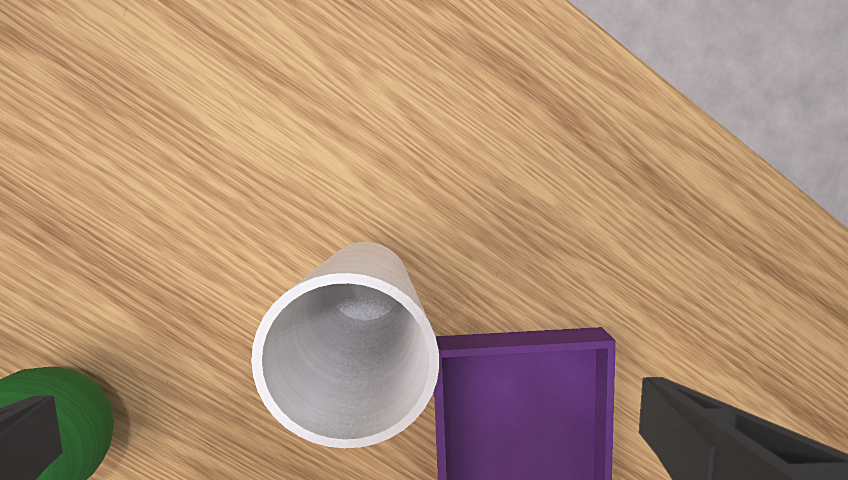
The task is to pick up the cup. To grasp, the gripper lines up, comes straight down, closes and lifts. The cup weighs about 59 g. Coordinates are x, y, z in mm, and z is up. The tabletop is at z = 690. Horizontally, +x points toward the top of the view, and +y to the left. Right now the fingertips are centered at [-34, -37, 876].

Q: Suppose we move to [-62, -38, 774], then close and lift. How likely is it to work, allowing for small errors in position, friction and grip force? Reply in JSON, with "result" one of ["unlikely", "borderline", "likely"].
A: {"result": "likely"}

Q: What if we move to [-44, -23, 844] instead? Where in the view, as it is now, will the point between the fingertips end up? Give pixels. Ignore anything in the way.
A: [310, 386]

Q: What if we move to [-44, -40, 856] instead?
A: [374, 411]

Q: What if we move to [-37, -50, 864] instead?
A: [419, 397]

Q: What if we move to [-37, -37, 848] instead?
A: [365, 367]
